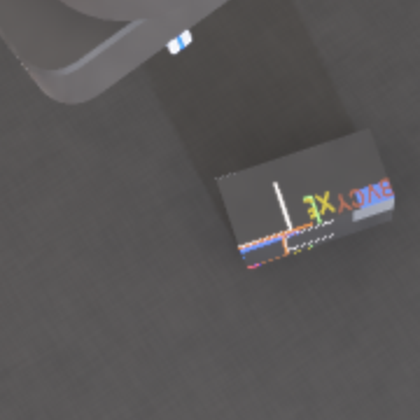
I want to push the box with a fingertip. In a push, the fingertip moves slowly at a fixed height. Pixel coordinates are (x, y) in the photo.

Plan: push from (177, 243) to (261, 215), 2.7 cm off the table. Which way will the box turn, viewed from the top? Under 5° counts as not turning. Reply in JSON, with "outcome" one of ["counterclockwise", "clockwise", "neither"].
{"outcome": "neither"}
